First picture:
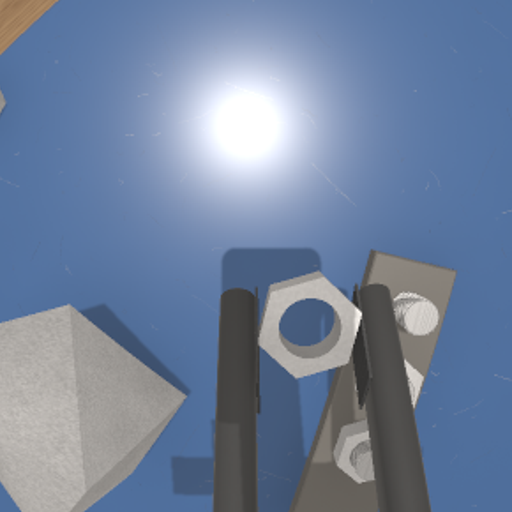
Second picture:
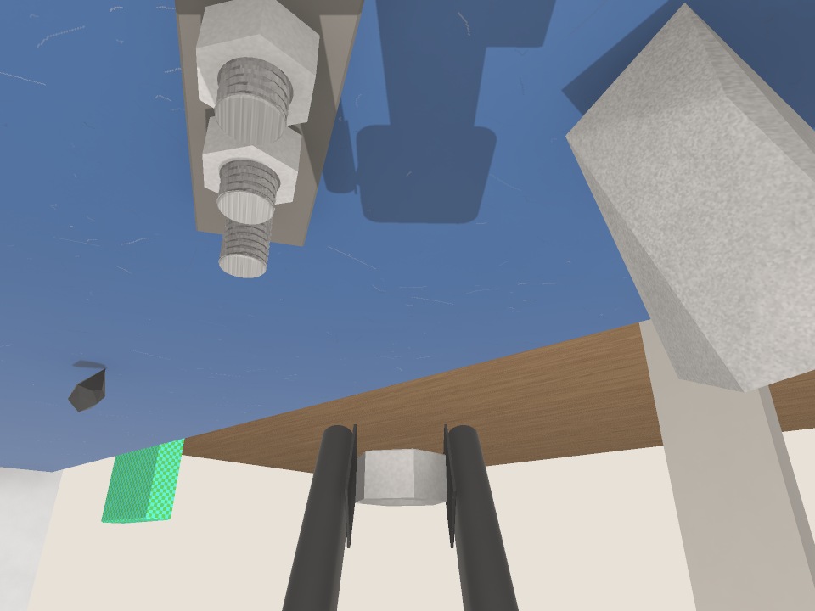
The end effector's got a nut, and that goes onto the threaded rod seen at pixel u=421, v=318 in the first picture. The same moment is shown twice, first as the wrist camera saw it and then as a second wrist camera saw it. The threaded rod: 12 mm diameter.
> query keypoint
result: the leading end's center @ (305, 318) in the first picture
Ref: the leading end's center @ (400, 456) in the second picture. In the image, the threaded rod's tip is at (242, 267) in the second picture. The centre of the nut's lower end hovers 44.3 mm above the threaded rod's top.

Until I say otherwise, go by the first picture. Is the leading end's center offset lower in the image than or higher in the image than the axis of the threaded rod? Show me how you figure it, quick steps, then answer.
Leading end at (305, 318), threaded rod at (421, 318)
Gap along the axis ≈ 44.3 mm
Pushed straight on, it lands at (293, 288)
Its miss has a component of 34.7 px toward the top of the picture
Scale that way ≈ 3.2 px/mm
Offset = 34.7 / 3.2 = 10.8 mm
So: higher

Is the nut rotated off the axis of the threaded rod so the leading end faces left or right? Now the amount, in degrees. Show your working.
Leading end at (305, 318)
10 mm back along its center line: (310, 328)
If it were straight, that would be at (310, 328)
The difference has a component of 0.0 px left
At about 4.91 px/mm, that's 0.0 / 4.91 = 0.0 mm
Its tail end leans asin(0.0 / 10) = 0° that way
So: 0°

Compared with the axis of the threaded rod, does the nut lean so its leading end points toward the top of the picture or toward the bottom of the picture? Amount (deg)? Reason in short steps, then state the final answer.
Leading end at (305, 318)
10 mm back along its center line: (310, 328)
If it were straight, that would be at (310, 328)
The difference has a component of 0.0 px toward the bottom of the picture
At about 4.71 px/mm, that's 0.0 / 4.71 = 0.0 mm
Its tail end leans asin(0.0 / 10) = 0° that way
So: 0°
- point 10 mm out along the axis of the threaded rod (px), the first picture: (431, 324)
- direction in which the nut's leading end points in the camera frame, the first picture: [-0.01, 0.12, 0.99]
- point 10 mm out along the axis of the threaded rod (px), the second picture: (237, 303)
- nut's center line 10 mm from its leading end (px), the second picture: (400, 501)
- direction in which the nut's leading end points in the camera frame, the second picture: [0.00, -0.91, 0.42]
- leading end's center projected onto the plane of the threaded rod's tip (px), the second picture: (401, 289)
